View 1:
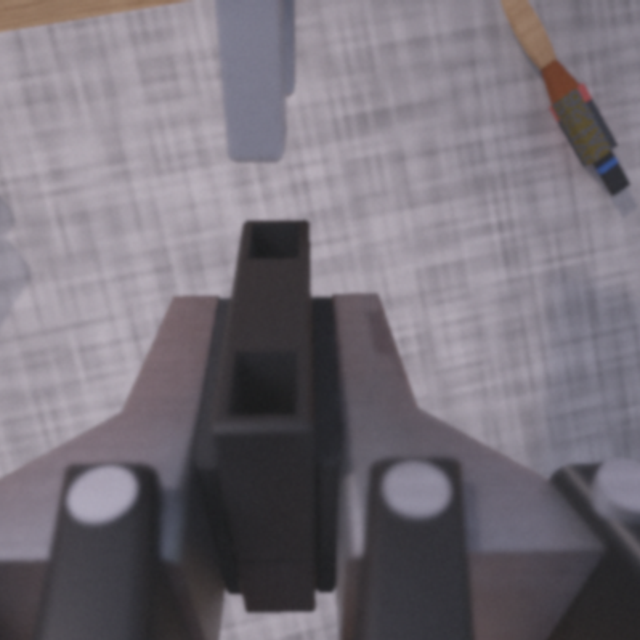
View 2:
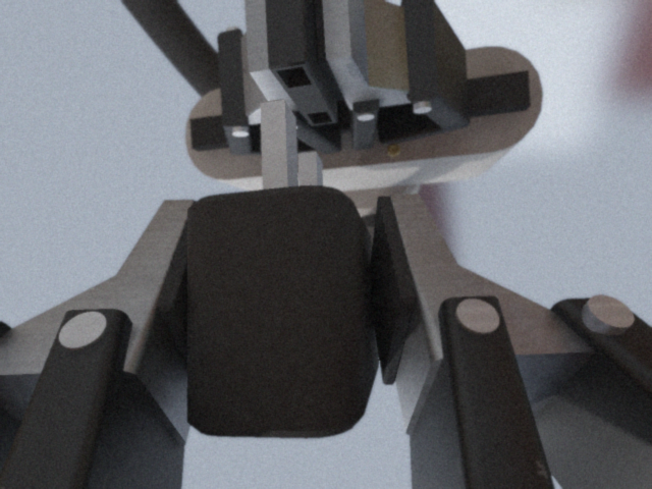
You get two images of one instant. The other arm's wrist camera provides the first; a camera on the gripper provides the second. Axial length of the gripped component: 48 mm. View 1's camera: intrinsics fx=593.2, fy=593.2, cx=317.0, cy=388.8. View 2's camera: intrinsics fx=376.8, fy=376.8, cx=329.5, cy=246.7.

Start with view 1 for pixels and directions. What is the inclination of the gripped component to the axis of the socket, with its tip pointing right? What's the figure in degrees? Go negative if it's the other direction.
-1
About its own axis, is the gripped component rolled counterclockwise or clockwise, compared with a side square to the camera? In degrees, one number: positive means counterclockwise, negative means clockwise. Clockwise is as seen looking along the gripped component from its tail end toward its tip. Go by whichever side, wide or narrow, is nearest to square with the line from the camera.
-5
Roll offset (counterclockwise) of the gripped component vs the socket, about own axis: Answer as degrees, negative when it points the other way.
-1
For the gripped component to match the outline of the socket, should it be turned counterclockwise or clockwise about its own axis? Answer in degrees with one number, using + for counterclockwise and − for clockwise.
1
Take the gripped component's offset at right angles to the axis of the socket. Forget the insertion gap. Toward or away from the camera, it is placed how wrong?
Too far away from the camera
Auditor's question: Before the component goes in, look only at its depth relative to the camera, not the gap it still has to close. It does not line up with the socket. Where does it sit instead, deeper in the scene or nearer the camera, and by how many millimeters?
Deeper in the scene, 12 mm
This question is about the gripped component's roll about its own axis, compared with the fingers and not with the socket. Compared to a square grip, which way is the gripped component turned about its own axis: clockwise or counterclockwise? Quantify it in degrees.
counterclockwise, 12 degrees
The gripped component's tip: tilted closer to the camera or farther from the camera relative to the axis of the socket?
closer
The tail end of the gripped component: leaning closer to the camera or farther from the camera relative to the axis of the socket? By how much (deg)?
farther, 5 degrees
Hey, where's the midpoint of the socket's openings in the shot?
(270, 300)
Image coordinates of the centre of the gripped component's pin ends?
(269, 117)
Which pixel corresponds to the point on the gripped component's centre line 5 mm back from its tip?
(266, 56)
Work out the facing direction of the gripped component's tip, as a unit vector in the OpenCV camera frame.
[0.00, 0.79, 0.61]
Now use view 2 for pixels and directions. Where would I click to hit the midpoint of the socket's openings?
(309, 100)
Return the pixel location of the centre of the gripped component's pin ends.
(296, 135)
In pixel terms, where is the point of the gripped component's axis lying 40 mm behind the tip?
(304, 348)
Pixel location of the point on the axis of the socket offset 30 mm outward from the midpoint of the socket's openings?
(316, 232)
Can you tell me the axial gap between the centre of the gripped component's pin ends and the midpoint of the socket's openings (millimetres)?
12 mm
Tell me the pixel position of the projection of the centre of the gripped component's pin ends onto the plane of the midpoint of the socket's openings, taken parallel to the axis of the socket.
(293, 74)
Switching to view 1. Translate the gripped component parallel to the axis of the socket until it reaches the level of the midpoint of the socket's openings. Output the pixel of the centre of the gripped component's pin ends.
(276, 234)
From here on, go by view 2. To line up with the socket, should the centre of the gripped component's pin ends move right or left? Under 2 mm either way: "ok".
right
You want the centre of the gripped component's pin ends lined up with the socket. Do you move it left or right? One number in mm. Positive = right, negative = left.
3
